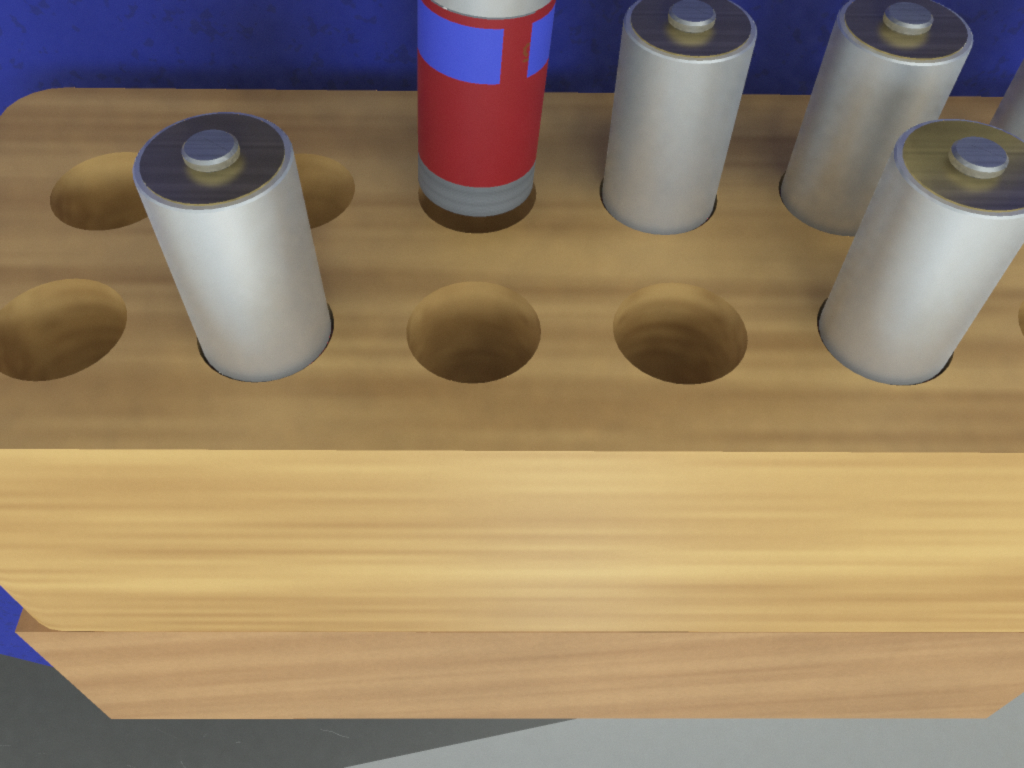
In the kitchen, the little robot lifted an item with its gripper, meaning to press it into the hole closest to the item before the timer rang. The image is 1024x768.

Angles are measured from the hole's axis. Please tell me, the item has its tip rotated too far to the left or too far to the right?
Too far to the left.
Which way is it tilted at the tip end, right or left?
left
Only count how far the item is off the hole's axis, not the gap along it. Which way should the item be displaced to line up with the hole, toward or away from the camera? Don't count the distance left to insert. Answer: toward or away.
away
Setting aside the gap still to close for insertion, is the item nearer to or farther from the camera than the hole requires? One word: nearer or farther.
nearer
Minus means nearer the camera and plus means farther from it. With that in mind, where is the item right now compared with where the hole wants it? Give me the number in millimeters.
-1.3 mm
